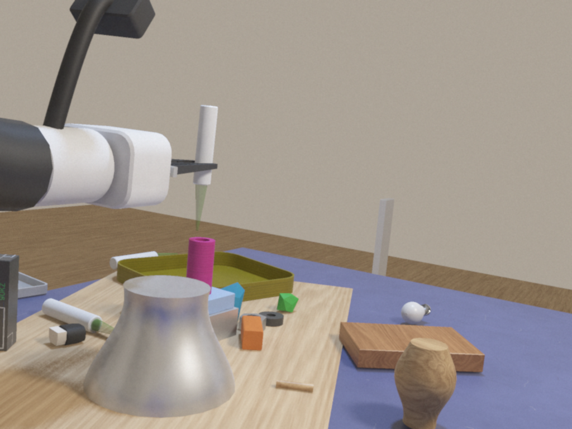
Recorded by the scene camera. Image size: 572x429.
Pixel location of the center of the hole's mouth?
(202, 239)
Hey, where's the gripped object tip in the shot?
(197, 230)
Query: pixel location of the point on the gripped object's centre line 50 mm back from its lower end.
(201, 180)
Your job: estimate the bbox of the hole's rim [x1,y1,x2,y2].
[194, 238, 209, 241]
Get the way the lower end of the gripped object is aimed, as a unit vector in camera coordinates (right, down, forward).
[-0.11, 0.98, 0.14]
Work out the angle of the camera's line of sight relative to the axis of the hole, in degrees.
79°
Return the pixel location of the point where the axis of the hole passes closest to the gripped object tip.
(202, 231)
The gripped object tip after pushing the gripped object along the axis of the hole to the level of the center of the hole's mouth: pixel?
(196, 238)
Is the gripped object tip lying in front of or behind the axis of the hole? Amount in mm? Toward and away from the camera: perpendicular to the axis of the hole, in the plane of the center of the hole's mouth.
Unclear from this view: somewhere between 10.0 mm in front and 12.0 mm behind. I'd look again from closer, or from another side.
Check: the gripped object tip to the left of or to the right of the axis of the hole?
left
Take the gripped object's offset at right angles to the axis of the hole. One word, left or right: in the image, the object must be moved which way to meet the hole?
right
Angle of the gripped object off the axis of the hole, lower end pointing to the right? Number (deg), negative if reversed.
-1
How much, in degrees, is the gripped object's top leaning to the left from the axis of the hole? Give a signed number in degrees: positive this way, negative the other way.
-1
